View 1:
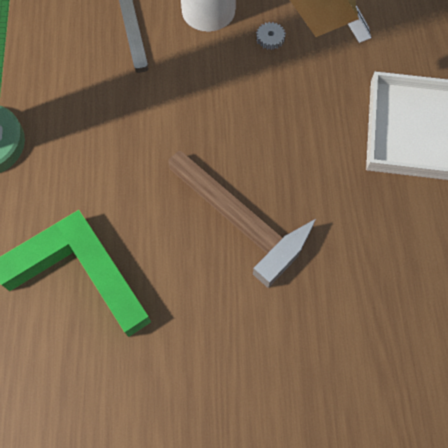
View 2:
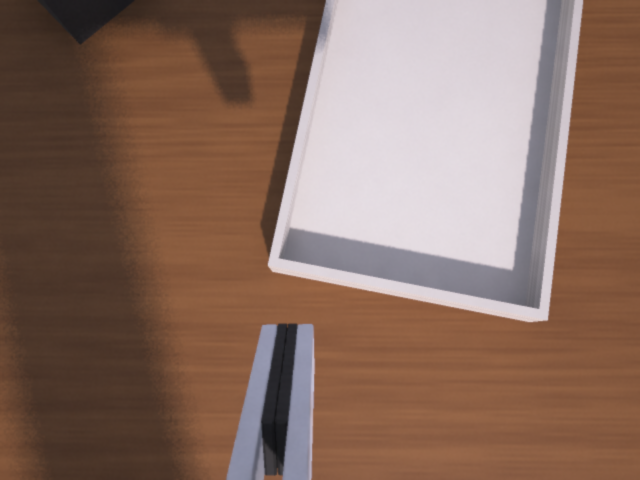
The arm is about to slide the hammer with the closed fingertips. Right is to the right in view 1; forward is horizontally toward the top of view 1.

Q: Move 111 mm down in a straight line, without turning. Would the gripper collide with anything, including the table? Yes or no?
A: Yes
